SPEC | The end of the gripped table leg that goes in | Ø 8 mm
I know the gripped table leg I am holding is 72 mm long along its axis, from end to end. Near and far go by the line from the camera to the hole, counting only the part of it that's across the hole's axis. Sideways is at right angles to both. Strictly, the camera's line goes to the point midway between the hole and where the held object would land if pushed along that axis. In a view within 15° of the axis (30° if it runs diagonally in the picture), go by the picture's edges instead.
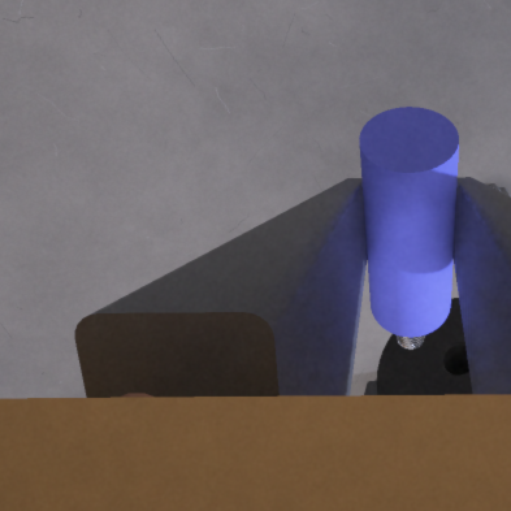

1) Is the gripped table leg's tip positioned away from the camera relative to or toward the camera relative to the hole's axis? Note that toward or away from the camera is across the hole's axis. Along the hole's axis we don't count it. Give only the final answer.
Away

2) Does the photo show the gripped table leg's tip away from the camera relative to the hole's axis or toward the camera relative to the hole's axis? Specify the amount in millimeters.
3.9 mm away

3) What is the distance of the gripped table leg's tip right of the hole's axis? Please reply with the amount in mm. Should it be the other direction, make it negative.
-9.6

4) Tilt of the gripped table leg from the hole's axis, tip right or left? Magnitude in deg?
13 degrees left

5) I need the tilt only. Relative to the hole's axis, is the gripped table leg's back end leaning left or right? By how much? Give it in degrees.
13 degrees right

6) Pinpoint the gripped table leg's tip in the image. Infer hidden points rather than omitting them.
[410, 336]

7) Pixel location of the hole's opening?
[458, 358]

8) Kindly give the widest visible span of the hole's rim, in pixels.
32

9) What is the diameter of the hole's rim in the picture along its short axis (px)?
29

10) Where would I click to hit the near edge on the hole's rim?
[464, 372]

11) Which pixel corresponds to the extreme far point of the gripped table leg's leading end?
[406, 325]

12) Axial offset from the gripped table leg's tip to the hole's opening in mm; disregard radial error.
15.1 mm

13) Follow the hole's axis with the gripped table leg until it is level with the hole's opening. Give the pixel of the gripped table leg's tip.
[423, 361]

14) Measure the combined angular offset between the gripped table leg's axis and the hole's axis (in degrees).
14
